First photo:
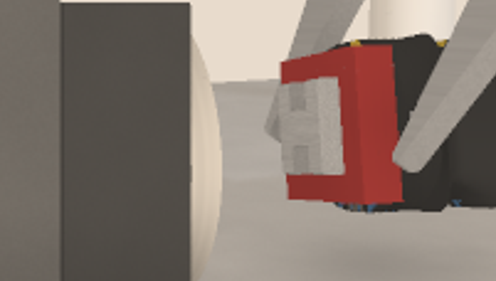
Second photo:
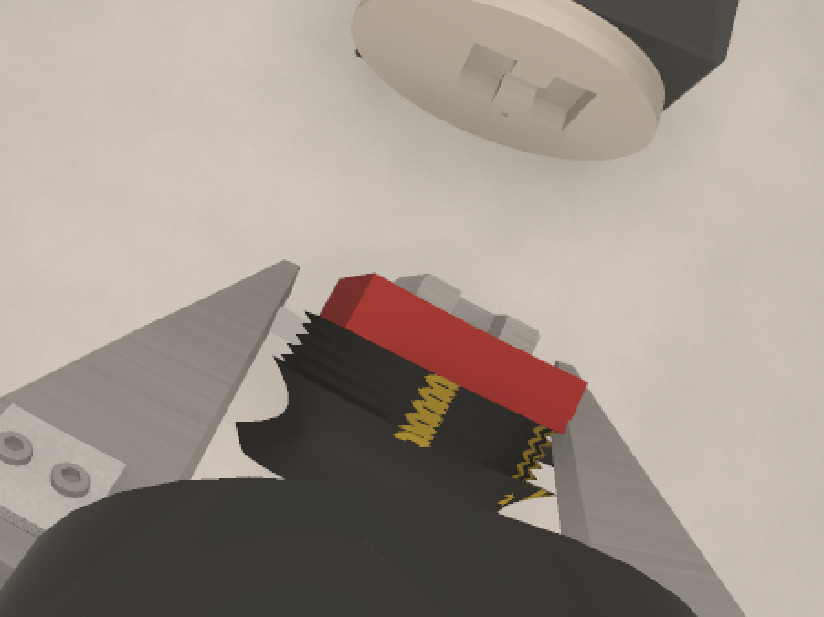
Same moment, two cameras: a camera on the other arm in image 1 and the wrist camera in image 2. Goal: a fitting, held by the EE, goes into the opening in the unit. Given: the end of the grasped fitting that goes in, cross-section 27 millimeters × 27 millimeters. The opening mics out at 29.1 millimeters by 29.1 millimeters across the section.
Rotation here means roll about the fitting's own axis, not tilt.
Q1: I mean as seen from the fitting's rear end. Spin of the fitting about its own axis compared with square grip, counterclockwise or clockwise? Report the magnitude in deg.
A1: 9° clockwise
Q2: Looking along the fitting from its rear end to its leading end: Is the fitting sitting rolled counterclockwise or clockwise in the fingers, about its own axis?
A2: clockwise
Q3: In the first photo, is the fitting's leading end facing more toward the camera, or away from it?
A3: toward
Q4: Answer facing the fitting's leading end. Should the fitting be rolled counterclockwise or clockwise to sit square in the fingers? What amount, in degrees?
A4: 9° clockwise
